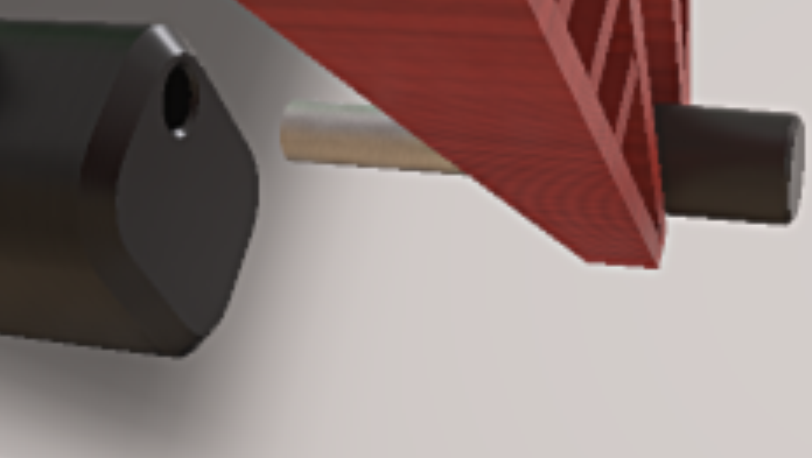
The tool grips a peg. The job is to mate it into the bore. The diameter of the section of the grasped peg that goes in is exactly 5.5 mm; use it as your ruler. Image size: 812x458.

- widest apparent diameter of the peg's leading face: 62 px
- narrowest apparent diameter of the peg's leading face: 26 px
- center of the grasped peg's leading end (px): (293, 130)
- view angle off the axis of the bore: 60 degrees

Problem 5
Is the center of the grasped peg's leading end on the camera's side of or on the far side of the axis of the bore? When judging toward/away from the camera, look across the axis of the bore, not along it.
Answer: far side
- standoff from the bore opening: 10.8 mm
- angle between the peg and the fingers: 90 degrees
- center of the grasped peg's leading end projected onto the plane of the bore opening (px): (188, 123)
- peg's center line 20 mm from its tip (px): (506, 146)

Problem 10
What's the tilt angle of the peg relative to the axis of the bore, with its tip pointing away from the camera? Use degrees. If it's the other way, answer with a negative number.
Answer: 0
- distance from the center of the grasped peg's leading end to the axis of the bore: 2.7 mm
